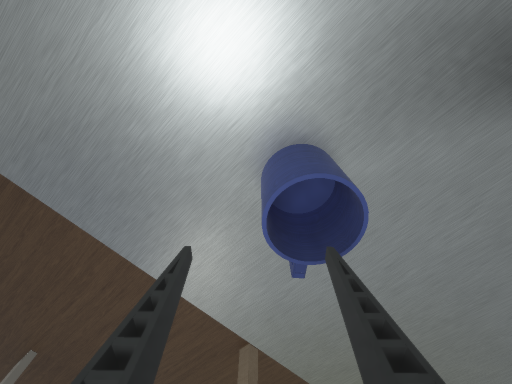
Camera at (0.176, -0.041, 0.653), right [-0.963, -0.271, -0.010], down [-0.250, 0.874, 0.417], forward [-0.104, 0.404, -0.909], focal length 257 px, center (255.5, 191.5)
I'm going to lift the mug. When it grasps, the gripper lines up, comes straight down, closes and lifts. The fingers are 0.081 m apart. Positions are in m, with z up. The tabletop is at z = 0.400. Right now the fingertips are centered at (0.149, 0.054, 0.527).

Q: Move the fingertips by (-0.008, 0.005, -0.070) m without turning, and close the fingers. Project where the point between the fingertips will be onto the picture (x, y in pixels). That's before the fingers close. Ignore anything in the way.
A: (266, 208)

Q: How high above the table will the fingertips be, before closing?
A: 0.057 m

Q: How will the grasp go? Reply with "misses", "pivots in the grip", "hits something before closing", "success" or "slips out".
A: success
